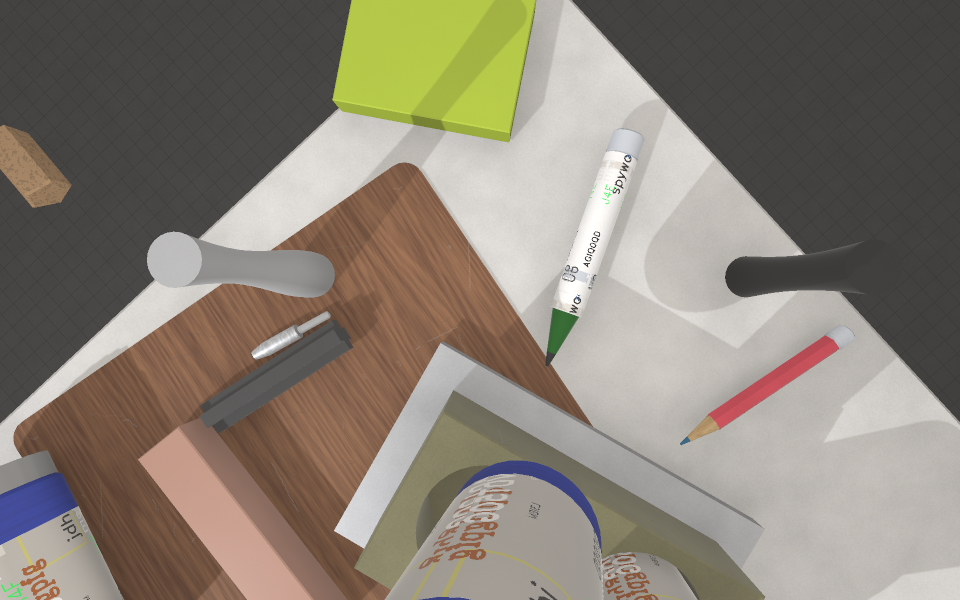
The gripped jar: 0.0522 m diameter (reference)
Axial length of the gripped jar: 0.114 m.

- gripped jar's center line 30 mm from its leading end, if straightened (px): [528, 584]
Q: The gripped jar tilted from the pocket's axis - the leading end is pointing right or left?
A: right
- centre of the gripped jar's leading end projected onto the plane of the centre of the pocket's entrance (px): [519, 500]
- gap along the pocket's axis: 28.4 mm
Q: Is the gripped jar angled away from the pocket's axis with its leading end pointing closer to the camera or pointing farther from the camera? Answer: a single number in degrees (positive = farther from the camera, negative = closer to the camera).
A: 0
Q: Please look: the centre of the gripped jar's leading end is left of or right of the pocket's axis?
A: right
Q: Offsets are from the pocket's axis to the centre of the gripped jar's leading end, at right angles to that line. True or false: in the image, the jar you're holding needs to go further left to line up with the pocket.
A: True
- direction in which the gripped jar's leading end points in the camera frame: [0.22, -0.01, 0.98]
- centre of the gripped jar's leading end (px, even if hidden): [523, 534]
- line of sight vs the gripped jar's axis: 26°
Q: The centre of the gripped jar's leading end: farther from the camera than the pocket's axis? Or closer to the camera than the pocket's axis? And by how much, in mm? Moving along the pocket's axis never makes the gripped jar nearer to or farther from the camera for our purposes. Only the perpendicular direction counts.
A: closer, 13.5 mm
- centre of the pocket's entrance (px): [484, 533]
